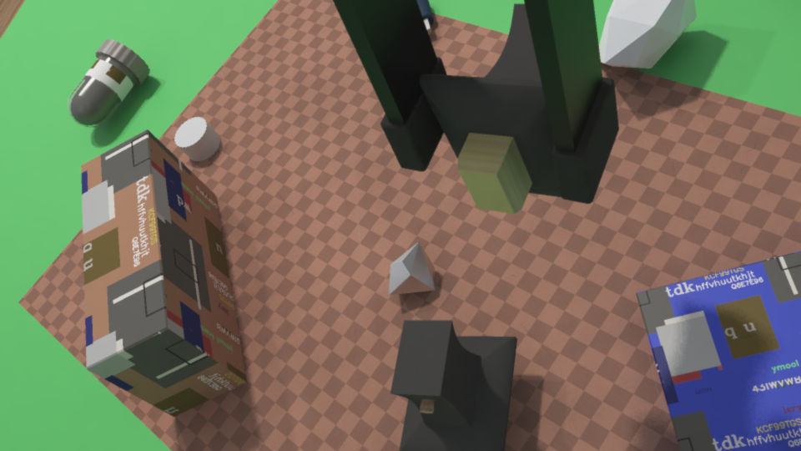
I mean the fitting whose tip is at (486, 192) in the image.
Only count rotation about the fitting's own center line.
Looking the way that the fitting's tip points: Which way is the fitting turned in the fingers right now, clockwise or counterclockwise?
Clockwise
